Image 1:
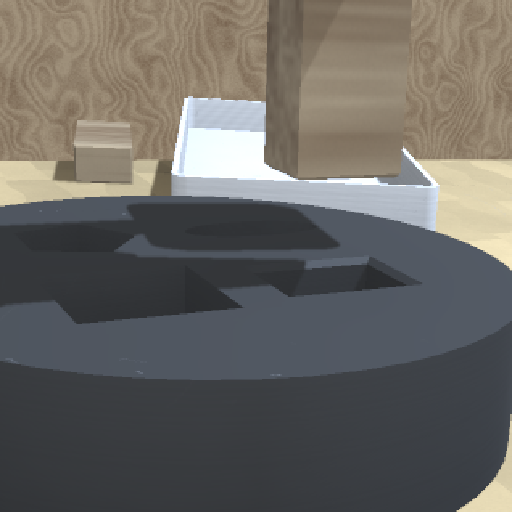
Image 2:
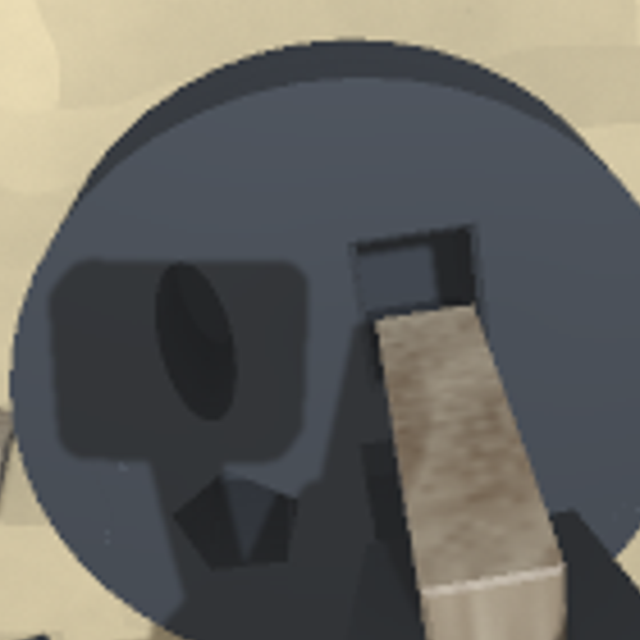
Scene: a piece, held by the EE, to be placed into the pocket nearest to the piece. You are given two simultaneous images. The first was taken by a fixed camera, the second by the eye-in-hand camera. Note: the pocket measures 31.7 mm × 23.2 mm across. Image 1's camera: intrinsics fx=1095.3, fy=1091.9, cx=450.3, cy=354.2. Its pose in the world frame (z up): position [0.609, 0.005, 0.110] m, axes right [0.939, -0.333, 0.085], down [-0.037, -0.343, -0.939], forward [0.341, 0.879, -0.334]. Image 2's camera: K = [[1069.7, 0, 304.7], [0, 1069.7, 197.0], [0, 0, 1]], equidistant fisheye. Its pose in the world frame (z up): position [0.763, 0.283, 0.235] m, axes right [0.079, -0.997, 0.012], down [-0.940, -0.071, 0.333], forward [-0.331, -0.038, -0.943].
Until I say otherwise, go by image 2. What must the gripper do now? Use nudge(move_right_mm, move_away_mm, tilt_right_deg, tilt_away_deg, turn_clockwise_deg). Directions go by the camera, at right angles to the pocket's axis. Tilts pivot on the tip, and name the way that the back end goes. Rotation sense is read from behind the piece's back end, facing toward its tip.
nudge(1.2, -0.8, 0, 0, 0)
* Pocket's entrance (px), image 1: (332, 274)
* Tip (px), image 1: (332, 171)
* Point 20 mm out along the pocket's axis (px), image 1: (336, 191)
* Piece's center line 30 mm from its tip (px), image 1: (338, 37)
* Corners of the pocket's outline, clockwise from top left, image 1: (250, 267), (367, 257), (414, 282), (292, 294)
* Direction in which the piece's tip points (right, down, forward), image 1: [-0.08, 0.94, 0.34]
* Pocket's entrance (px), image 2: (422, 310)
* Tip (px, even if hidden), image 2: (432, 373)
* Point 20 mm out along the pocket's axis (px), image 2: (434, 356)
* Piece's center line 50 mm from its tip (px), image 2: (471, 539)
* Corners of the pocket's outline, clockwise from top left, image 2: (355, 248), (470, 230), (484, 368), (376, 385)
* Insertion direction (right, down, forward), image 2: [-0.01, -0.33, 0.94]
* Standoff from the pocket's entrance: 25 mm
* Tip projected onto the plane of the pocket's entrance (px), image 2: (417, 315)
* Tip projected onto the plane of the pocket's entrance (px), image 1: (327, 274)
